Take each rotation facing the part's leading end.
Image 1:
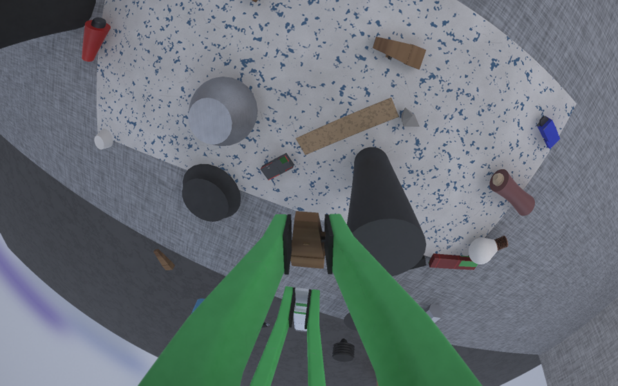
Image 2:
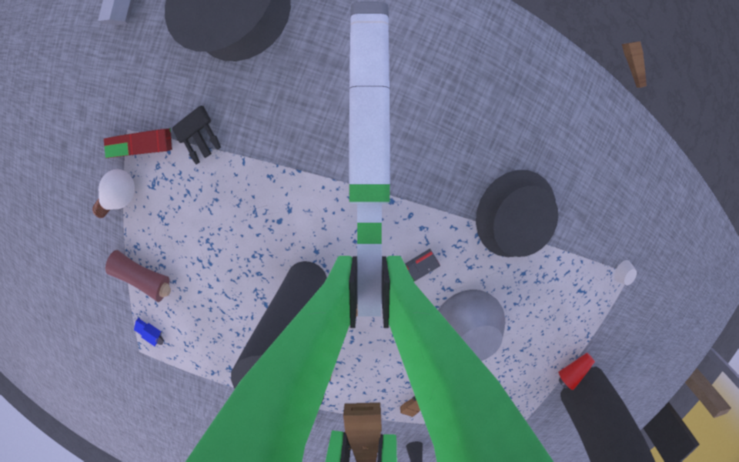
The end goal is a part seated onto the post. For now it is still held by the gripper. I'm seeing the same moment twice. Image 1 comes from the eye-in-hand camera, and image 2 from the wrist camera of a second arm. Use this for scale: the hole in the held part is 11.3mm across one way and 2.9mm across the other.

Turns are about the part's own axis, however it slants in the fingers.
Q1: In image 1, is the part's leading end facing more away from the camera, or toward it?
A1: away
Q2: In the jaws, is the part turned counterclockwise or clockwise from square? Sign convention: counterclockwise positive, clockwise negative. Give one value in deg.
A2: 7
